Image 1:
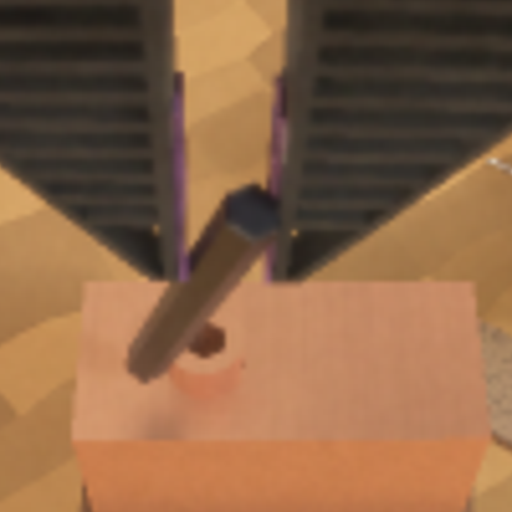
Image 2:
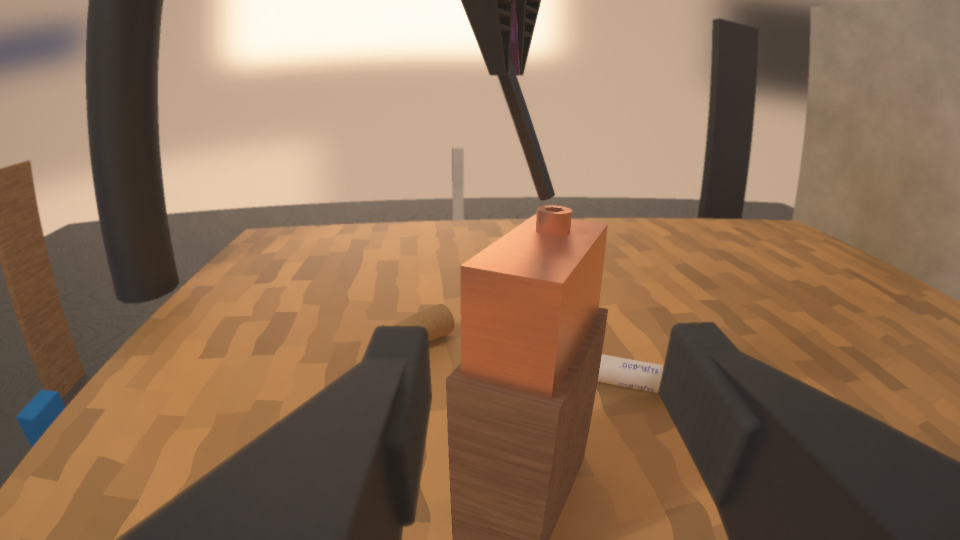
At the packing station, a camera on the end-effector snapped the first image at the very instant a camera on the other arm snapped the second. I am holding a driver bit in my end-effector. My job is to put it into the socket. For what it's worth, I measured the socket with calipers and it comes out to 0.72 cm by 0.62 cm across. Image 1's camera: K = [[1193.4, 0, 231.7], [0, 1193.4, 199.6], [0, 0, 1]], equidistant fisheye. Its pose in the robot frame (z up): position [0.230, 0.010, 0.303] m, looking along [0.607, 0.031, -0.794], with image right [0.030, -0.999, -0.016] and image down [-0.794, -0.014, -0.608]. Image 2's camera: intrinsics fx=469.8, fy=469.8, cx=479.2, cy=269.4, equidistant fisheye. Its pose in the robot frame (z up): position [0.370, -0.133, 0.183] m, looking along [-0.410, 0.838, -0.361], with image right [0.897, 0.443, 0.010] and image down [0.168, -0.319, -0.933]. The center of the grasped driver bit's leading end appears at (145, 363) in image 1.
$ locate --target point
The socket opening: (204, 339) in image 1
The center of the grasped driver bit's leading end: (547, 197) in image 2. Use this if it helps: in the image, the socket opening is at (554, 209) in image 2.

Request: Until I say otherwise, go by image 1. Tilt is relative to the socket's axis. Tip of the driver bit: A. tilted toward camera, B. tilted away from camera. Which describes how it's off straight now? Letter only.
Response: B

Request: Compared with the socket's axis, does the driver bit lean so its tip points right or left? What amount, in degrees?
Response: Left, 12°

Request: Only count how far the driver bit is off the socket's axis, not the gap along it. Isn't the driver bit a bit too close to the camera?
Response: Yes

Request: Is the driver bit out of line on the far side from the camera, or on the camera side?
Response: On the camera side, 4.3 mm.

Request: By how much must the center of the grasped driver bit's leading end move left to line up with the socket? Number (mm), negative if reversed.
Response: -9.4

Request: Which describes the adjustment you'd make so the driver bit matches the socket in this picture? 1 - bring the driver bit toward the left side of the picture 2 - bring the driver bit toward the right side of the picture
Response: 2

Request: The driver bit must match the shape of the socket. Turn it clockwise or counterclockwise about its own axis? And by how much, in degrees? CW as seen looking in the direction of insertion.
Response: Hard to tell from this view: somewhere between 5° clockwise and 23° counterclockwise. I'd look again from closer, or from another side.
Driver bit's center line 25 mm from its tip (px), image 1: (176, 319)
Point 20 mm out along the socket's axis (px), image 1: (199, 266)
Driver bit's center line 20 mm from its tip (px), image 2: (530, 146)
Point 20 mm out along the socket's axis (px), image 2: (557, 152)
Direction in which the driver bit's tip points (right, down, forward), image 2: [0.33, 0.83, 0.45]
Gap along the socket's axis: 2.1 mm
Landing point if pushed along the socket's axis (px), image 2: (546, 202)
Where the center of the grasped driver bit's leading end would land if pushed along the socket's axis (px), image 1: (146, 370)
